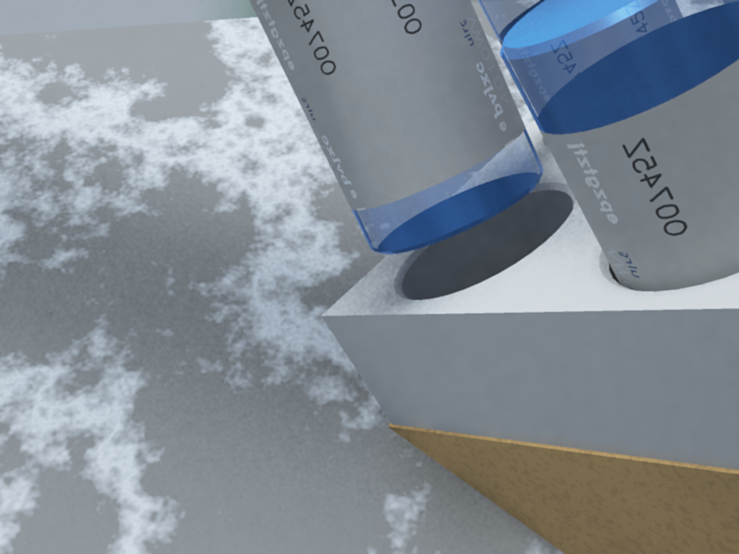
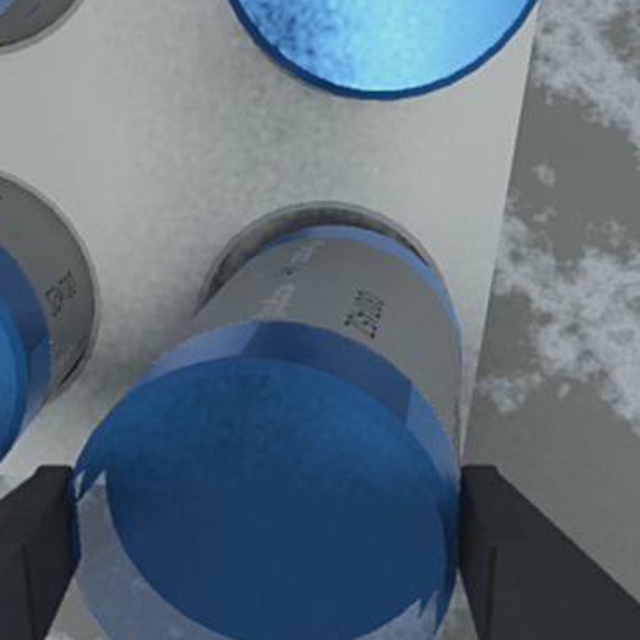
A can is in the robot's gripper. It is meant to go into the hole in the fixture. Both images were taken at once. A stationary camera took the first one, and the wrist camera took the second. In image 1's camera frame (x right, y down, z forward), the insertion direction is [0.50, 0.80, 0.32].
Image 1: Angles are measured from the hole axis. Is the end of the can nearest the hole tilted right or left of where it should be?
left
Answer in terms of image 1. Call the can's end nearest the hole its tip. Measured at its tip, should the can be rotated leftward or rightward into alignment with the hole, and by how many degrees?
Rightward, 5°
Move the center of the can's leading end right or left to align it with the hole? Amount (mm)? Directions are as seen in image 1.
right, 2.8 mm
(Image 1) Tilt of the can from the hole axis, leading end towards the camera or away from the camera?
towards
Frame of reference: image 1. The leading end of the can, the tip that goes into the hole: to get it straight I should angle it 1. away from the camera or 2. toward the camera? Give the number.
1
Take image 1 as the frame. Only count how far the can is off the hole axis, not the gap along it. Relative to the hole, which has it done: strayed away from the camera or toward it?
toward
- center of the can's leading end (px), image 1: (457, 212)
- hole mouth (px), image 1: (482, 238)
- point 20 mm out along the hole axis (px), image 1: (455, 190)
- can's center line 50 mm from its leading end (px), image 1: (395, 77)
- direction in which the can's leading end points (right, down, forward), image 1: [0.43, 0.87, 0.23]
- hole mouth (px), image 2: (323, 333)
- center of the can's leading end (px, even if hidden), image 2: (336, 349)
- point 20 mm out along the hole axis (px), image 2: (324, 353)
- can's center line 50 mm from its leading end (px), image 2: (310, 414)
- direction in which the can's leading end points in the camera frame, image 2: [0.13, -0.40, 0.91]
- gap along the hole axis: 13.5 mm
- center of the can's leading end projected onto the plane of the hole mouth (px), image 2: (335, 336)
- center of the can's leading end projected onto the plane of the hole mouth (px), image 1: (476, 244)
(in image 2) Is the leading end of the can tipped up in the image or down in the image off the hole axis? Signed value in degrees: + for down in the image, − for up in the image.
-1
